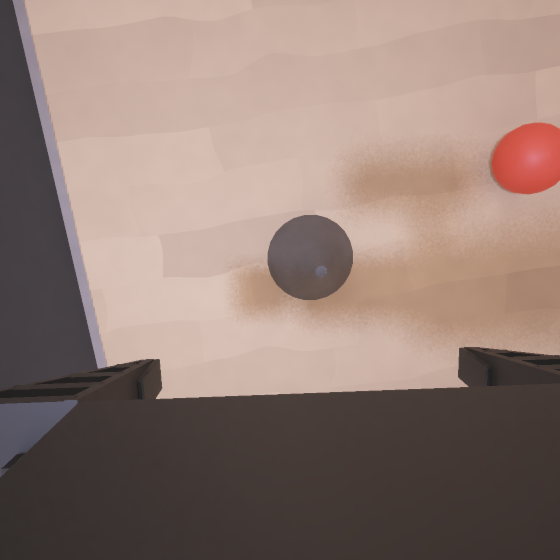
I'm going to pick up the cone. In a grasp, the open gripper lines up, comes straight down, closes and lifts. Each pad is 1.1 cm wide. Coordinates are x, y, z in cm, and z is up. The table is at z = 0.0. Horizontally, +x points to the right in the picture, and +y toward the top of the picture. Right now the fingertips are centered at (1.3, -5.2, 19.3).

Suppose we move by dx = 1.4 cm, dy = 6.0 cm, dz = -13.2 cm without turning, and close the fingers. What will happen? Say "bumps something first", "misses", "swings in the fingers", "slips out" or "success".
misses
